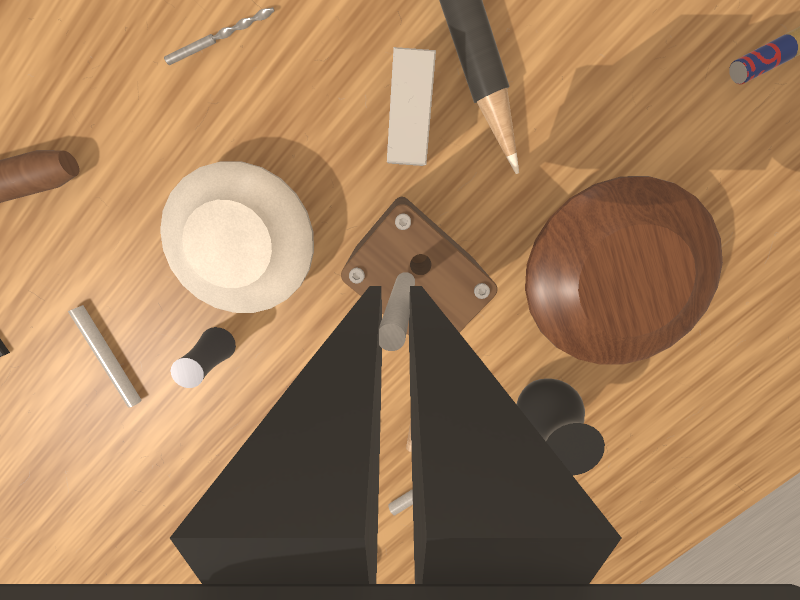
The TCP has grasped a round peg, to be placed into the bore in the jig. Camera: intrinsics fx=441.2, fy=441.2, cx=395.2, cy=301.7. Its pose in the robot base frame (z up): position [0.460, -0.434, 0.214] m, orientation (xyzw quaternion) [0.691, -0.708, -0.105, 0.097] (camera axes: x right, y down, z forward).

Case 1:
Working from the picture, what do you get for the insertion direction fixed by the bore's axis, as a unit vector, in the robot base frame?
[0.00, 0.00, -1.00]
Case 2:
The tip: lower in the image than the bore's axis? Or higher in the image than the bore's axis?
lower
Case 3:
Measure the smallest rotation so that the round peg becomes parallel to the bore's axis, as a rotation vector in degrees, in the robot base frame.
[4, 0, 0]
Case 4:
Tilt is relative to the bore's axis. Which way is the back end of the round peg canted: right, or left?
It's canted left.
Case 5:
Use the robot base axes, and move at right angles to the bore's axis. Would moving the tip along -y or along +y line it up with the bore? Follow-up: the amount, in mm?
-y, 5.8 mm
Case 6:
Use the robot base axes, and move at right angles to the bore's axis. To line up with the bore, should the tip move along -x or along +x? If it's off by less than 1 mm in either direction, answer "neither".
+x
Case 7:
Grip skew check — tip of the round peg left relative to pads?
no
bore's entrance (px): (420, 264)
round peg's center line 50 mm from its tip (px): (393, 327)
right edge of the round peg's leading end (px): (415, 281)
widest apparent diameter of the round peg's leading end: 19 px
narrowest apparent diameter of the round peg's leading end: 19 px
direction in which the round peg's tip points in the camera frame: [0.08, -0.28, 0.96]
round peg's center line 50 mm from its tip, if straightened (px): (408, 328)
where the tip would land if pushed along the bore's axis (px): (405, 278)
